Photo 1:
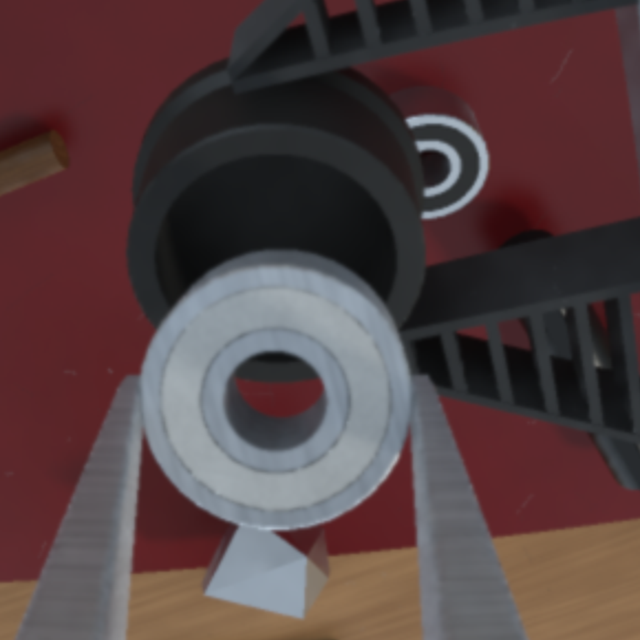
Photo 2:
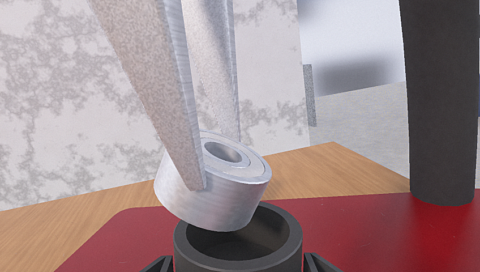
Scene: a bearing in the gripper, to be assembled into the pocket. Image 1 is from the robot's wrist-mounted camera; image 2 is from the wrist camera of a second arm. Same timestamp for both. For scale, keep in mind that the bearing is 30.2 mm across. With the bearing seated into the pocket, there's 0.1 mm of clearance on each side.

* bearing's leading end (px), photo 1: (281, 372)
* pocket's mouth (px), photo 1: (275, 264)
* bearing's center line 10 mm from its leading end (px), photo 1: (277, 391)
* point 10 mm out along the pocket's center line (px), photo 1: (274, 307)
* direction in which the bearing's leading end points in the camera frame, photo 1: [0.03, -0.17, 0.99]
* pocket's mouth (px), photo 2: (237, 227)
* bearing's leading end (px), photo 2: (204, 195)
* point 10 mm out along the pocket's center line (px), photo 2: (237, 195)
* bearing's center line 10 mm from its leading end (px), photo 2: (217, 166)
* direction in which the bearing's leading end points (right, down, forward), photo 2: [-0.39, 0.88, 0.28]
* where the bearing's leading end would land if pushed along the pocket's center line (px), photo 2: (206, 224)
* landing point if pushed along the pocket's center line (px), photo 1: (282, 329)

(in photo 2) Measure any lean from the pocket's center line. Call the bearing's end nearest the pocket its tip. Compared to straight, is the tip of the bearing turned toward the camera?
No

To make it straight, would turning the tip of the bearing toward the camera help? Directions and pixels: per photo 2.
Yes

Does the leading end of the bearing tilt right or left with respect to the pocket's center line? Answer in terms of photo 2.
left

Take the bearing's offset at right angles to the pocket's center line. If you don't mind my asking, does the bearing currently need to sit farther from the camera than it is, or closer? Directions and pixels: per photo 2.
closer

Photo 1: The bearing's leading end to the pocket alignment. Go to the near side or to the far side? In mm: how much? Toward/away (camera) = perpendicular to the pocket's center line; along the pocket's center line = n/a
9.8 mm to the near side

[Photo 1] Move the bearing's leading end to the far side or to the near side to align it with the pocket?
near side

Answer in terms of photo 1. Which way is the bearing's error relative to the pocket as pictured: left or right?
Right
